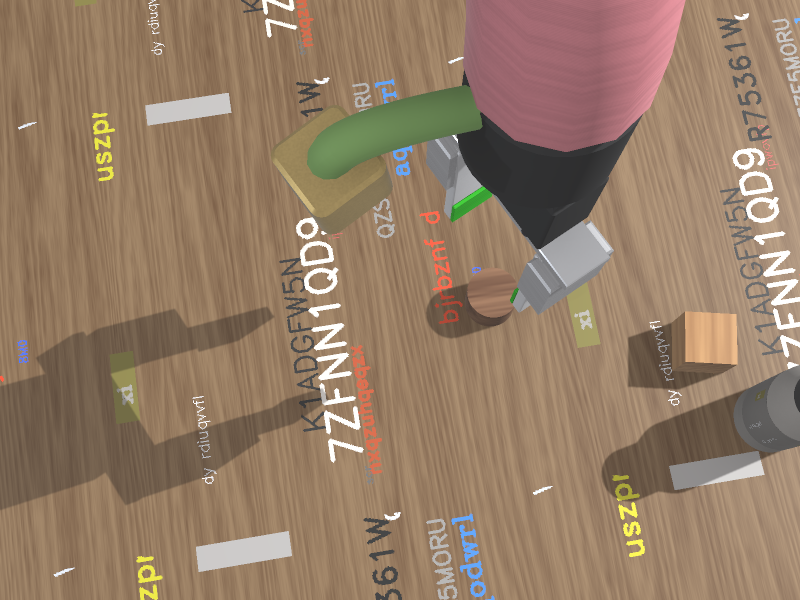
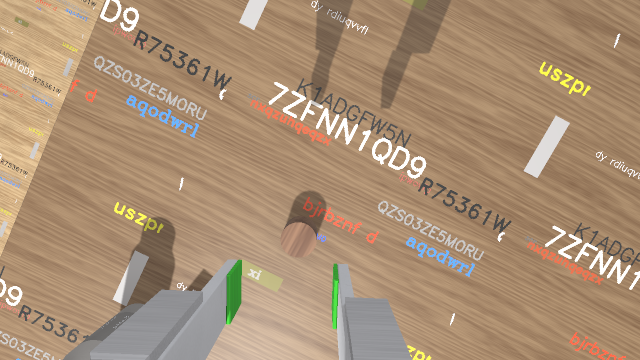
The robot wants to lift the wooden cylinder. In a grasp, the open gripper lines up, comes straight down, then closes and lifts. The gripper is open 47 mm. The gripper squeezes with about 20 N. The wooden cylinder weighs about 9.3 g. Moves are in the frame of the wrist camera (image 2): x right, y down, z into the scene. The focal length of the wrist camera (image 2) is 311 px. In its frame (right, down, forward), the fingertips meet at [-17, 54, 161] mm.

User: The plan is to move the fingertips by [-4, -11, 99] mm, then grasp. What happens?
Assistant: It's held firmly, and lifts cleanly.
